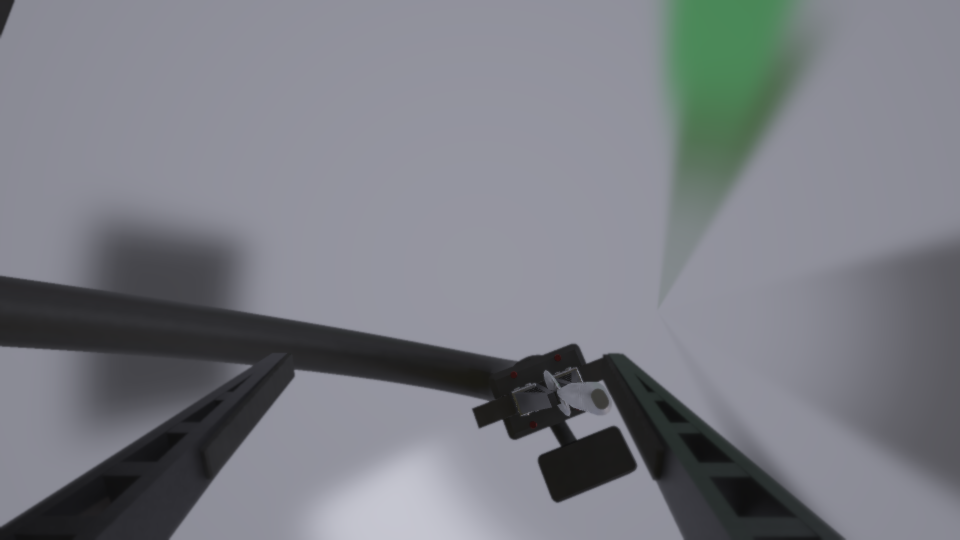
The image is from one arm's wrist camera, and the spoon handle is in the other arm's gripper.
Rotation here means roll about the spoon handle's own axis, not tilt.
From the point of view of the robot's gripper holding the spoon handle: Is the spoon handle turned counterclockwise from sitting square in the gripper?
no
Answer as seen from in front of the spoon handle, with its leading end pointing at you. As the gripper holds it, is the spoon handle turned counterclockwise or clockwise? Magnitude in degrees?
counterclockwise, 6°
